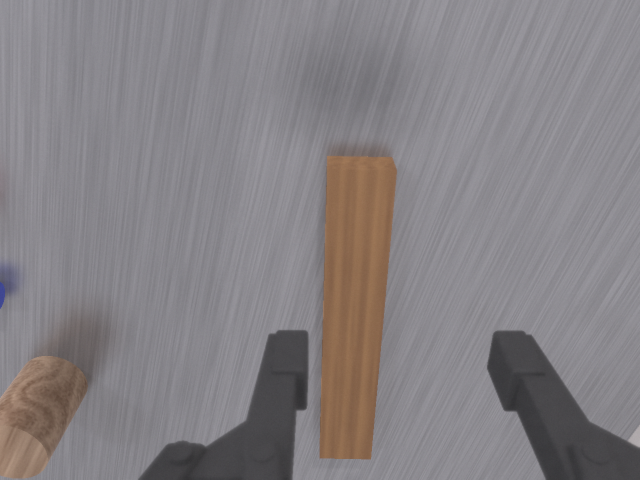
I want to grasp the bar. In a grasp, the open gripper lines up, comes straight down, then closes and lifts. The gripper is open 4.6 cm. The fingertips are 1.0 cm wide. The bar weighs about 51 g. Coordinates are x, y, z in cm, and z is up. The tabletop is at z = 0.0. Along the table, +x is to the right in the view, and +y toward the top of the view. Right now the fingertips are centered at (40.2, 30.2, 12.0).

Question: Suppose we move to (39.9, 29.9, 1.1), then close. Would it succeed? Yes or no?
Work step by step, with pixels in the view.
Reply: Open fingertips: (306, 195) and (411, 195)
Their height above the table: 1.1 cm
Way in: clear.
The fingers overlap it by 0.6 cm from their tips.
Width at the pads: 2.8 cm
Once gripped, the pads press on it head-on.
Weight: about 51 g
Center of mass: (351, 325), 7.2 cm horizontally from the middle of where it's gripped
The pads can hold that.
Answer: Yes

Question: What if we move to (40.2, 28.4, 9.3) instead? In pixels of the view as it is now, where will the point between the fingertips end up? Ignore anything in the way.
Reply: (384, 339)

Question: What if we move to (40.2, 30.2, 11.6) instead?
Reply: (397, 340)

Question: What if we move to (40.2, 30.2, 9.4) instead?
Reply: (387, 293)

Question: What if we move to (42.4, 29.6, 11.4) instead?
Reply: (474, 353)
